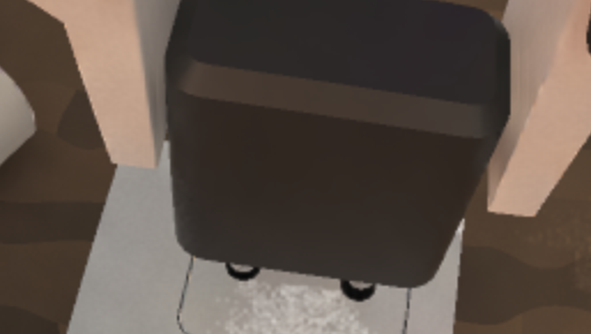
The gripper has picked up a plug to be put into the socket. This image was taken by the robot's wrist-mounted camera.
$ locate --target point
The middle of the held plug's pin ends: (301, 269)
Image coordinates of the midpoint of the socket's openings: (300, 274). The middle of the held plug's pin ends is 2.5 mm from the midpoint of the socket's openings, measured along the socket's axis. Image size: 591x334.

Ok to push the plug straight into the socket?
Not yet. Twist the plug 2.9 degrees clockwise, as seen from its upper end. Then push it straight in.
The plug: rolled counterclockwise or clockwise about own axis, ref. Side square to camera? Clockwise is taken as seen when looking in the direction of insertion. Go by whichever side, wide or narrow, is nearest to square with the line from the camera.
Counterclockwise
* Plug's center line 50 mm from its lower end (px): (337, 78)
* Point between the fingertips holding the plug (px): (333, 106)
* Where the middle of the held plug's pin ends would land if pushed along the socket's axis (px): (301, 276)
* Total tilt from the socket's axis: 1.6 degrees
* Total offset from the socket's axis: 0.2 mm
